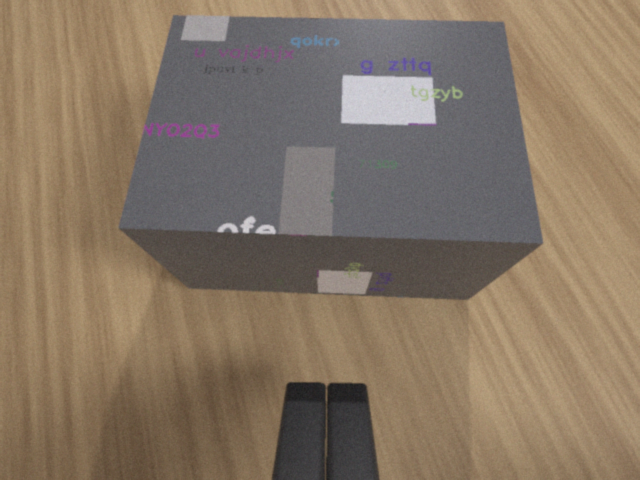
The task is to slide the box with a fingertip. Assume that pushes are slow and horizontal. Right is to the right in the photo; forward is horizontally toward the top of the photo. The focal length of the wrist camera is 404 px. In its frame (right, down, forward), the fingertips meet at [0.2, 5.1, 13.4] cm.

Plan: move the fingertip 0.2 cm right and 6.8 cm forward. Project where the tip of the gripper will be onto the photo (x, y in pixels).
[331, 211]

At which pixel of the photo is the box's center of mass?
[331, 168]

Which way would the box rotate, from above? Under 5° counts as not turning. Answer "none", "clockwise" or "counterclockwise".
none

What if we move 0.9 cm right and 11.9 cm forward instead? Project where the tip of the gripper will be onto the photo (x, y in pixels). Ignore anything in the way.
[345, 107]

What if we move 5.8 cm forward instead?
[325, 234]

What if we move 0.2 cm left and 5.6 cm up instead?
[314, 388]

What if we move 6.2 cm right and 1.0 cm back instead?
[520, 430]
